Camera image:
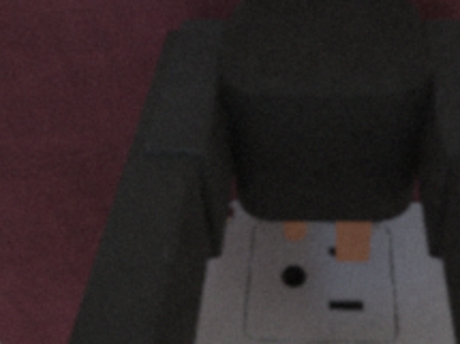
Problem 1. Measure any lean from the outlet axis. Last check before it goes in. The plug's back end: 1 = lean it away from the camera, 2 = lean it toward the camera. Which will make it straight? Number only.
2
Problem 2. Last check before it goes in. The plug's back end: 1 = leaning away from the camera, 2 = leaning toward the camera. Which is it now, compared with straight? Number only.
1
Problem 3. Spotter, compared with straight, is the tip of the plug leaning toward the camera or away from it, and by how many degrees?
Toward the camera, 3°
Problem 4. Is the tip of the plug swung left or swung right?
It's swung right.
